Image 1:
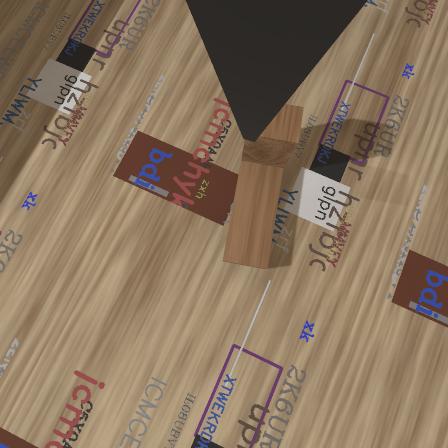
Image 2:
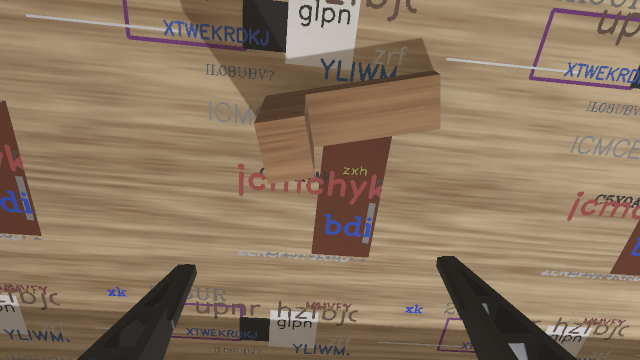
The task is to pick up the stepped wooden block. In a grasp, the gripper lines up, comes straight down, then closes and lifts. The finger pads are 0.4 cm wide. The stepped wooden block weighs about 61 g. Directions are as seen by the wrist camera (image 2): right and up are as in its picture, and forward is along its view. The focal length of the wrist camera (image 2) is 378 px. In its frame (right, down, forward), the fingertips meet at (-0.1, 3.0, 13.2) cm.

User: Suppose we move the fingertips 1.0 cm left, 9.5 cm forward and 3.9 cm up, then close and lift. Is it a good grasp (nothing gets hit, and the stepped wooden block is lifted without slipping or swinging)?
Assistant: Yes

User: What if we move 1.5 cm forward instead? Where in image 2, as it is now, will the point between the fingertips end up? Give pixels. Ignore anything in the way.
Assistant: (317, 256)

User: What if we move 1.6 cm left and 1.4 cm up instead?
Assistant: (272, 223)

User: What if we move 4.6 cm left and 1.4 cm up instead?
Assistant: (186, 226)

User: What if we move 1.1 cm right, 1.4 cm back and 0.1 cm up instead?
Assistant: (351, 272)

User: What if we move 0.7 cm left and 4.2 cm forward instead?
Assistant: (301, 244)

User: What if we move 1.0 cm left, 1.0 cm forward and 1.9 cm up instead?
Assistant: (289, 208)

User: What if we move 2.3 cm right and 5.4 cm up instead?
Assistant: (383, 112)

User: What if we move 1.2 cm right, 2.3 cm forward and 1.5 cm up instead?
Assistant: (345, 215)
